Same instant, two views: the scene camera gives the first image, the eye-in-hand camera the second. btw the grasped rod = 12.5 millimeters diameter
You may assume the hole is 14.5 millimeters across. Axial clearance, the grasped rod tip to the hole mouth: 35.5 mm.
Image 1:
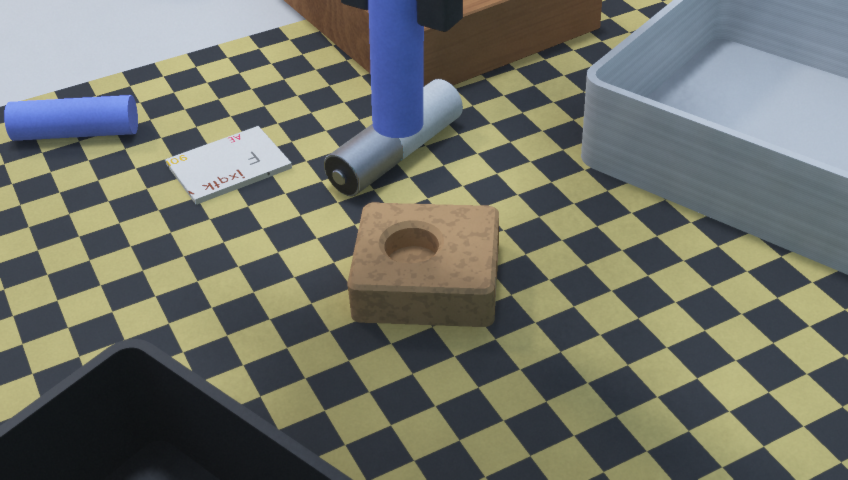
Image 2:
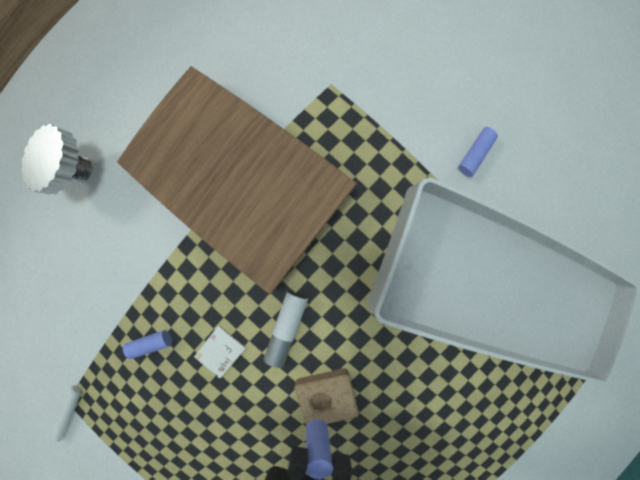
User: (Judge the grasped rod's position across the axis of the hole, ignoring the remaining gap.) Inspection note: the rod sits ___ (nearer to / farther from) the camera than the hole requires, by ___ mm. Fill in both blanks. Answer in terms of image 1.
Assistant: Farther from, 3.4 mm
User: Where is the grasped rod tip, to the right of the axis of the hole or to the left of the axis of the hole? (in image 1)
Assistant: Left
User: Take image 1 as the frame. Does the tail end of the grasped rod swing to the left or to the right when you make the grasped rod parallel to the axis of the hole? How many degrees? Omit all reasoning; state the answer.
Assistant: 2° left
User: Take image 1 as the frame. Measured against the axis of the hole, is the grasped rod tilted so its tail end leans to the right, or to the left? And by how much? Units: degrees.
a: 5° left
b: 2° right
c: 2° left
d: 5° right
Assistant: b
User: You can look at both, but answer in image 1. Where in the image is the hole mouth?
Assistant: (411, 241)
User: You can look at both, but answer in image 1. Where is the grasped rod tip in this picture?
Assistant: (397, 123)
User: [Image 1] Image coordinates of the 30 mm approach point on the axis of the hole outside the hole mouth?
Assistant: (405, 149)
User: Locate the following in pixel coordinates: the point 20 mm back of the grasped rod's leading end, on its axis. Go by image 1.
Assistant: (396, 52)
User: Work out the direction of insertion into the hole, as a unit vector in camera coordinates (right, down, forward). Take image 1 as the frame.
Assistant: [0.04, 0.76, 0.65]
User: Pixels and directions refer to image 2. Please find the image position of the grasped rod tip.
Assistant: (316, 428)
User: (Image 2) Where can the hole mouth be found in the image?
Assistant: (321, 403)
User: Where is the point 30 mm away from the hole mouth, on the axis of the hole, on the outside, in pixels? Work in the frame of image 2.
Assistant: (321, 426)
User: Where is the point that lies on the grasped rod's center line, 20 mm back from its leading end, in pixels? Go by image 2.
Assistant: (318, 447)
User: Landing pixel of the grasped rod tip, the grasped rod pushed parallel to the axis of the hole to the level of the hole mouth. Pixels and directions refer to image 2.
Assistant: (317, 400)
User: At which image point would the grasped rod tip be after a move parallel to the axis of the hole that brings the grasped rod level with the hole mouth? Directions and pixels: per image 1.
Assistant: (405, 233)
